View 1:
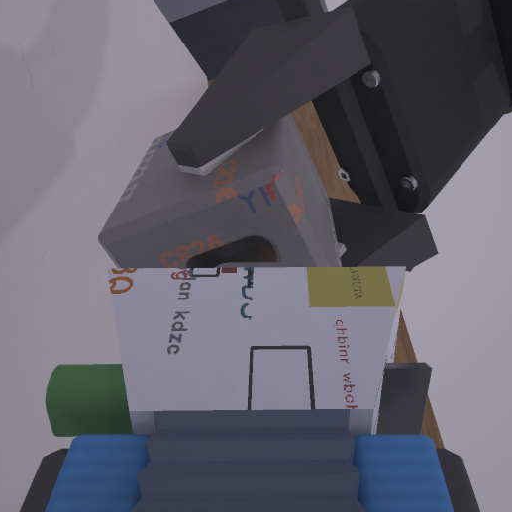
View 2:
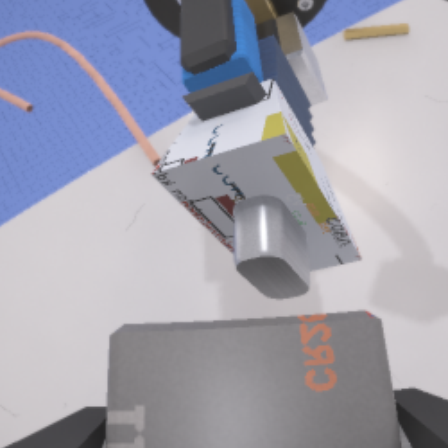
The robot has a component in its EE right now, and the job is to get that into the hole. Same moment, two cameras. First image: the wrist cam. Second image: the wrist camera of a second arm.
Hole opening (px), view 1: (230,266)
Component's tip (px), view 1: (260,281)
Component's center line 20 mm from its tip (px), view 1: (256,367)
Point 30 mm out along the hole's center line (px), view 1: (213,390)
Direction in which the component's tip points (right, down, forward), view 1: [-0.01, -0.40, 0.92]
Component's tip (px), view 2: (274,279)
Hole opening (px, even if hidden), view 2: (267,351)
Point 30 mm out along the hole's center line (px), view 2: (256,213)
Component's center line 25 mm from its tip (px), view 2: (268,165)
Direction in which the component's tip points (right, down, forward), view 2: [0.03, 0.83, -0.55]
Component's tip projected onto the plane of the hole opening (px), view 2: (279,336)
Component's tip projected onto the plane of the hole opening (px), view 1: (261,247)
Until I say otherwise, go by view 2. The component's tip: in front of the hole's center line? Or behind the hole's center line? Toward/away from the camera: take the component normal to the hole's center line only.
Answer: In front
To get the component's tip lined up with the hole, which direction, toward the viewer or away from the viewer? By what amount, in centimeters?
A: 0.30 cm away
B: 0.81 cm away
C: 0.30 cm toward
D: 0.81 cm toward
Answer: B
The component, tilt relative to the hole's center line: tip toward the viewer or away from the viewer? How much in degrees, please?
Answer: Away, 1°
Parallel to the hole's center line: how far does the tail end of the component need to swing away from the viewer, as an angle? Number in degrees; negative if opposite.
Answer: 1
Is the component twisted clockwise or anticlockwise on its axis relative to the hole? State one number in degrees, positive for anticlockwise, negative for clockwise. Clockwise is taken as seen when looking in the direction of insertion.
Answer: -23
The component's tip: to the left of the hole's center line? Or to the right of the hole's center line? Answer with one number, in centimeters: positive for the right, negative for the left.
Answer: 0.23
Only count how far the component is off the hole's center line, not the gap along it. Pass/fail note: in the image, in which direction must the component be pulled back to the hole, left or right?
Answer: Left
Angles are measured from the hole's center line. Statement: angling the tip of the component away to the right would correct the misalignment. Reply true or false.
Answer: true
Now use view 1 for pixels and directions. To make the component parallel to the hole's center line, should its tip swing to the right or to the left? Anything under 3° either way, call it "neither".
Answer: neither
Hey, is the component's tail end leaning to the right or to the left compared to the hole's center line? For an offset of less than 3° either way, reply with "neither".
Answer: neither
